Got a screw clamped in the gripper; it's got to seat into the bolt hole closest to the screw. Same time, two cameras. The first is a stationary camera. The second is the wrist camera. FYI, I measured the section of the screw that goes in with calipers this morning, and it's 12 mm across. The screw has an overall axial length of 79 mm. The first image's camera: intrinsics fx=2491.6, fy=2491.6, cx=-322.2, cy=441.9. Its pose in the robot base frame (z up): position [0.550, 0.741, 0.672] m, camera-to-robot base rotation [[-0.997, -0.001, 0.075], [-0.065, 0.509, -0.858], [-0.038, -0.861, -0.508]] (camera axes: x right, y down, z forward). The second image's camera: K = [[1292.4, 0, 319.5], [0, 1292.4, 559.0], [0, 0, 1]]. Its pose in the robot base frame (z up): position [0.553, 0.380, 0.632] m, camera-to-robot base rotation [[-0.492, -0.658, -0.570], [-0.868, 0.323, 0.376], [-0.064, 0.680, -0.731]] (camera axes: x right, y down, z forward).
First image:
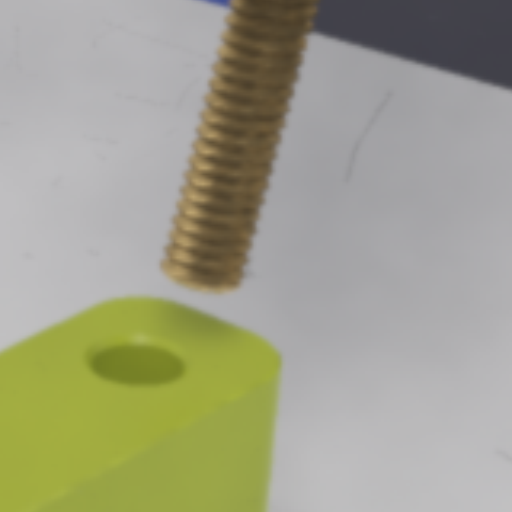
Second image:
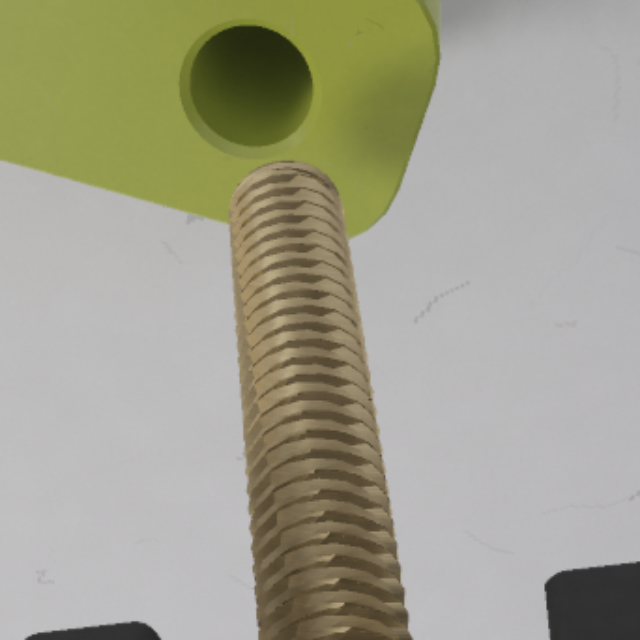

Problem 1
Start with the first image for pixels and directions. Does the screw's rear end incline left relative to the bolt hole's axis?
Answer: No
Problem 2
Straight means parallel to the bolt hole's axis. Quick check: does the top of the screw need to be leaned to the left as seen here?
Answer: Yes.
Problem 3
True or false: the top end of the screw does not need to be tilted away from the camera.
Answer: True
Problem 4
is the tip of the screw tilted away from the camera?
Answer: no
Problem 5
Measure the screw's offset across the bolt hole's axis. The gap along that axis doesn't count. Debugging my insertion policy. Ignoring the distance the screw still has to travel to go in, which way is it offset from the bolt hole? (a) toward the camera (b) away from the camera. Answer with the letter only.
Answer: b
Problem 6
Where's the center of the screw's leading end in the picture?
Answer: [200, 277]
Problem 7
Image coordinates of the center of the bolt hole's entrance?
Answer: [138, 359]
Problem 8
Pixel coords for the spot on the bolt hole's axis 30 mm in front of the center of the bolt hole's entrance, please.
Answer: [150, 169]
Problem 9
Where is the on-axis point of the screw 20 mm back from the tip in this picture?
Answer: [235, 145]
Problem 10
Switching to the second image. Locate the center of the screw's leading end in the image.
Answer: [285, 206]
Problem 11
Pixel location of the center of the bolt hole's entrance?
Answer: [250, 91]
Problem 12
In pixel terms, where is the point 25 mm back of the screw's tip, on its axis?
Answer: [303, 368]
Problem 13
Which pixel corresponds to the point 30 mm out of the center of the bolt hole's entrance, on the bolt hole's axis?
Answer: [216, 229]
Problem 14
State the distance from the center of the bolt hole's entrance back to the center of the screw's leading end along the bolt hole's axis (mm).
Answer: 12.8
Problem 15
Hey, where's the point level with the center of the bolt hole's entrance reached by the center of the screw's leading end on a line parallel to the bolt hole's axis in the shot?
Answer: [294, 151]
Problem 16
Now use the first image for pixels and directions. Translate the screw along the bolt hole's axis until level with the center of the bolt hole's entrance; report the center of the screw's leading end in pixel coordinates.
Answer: [194, 357]
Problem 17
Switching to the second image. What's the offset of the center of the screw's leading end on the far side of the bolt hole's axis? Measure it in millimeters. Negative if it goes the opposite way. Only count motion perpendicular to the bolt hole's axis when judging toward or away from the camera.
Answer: 5.4
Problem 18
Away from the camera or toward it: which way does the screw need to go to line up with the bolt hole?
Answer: toward
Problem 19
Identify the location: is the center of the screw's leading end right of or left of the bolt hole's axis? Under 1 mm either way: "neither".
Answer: Right
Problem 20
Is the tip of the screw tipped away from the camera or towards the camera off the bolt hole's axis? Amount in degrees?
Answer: 5° towards
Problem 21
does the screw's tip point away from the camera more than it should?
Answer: no
